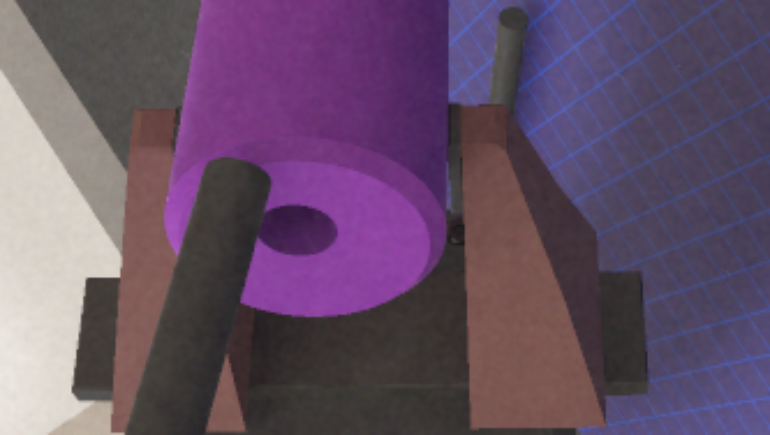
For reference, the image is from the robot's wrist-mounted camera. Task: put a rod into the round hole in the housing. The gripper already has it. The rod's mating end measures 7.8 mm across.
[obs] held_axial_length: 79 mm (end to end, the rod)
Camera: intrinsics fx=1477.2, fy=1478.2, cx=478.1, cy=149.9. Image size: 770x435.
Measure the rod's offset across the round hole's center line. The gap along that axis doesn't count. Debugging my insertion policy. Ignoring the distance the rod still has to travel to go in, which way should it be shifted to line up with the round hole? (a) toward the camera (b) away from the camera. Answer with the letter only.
b

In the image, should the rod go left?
No

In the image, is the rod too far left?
Yes

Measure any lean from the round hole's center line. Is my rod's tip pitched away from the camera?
No.

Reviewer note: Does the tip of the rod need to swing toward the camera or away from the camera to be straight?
The tip needs to swing 9° away from the camera.

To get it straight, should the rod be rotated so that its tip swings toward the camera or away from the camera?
Away from the camera

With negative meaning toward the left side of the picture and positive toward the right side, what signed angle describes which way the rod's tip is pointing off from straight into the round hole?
+7°
